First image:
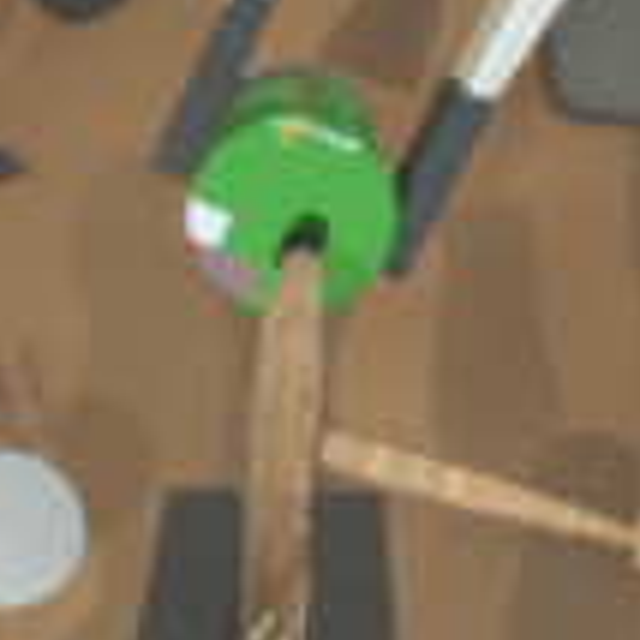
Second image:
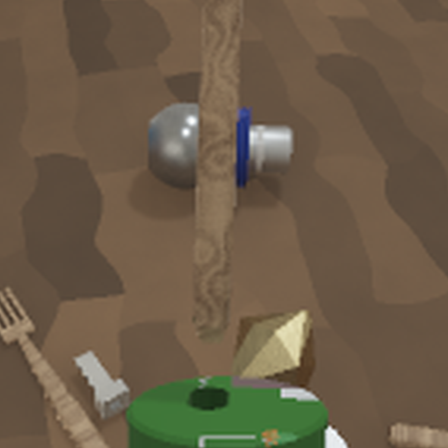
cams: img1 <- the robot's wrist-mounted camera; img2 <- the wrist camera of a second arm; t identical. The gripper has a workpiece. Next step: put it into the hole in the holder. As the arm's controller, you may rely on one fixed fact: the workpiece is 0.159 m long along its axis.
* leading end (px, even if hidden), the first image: (294, 276)
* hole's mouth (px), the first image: (301, 246)
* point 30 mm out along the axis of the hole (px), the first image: (304, 295)
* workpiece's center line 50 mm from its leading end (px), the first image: (287, 380)
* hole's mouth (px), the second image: (209, 398)
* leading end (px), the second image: (211, 338)
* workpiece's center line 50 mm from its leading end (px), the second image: (219, 95)
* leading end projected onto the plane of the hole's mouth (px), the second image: (211, 394)
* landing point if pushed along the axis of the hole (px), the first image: (293, 257)
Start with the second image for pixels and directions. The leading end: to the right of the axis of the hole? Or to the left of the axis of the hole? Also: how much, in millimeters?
right, 0.6 mm
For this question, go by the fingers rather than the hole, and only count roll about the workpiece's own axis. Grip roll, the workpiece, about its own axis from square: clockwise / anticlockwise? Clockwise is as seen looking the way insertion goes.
clockwise
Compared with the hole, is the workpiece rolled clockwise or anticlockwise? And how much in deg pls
0°
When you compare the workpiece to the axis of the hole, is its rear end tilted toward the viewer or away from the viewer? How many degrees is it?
away, 1°
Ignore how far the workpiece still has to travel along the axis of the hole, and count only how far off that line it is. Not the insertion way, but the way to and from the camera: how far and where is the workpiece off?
2.7 mm too far from the camera
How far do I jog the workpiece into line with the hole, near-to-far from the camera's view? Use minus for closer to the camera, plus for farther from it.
-2.7 mm
